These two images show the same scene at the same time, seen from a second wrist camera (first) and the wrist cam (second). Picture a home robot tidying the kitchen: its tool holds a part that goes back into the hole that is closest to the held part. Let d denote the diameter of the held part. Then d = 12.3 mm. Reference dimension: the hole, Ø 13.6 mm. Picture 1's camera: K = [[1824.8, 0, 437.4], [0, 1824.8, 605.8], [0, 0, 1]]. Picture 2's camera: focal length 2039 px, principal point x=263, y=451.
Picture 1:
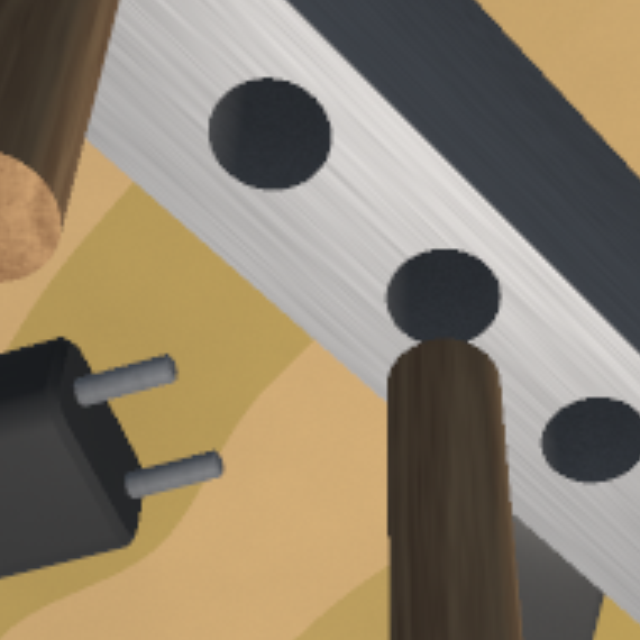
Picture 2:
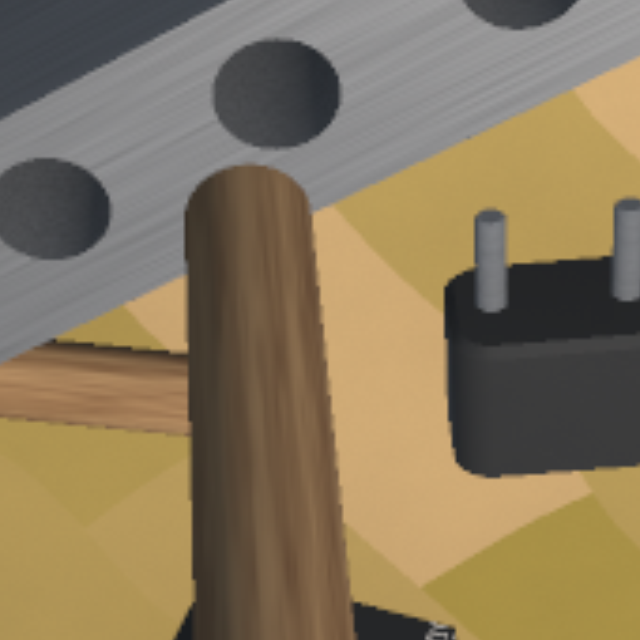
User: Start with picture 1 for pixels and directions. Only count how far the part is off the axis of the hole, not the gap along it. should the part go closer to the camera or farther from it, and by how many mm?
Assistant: farther from the camera, 3 mm
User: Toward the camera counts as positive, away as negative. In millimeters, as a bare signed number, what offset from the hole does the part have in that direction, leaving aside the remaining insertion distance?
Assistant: 3
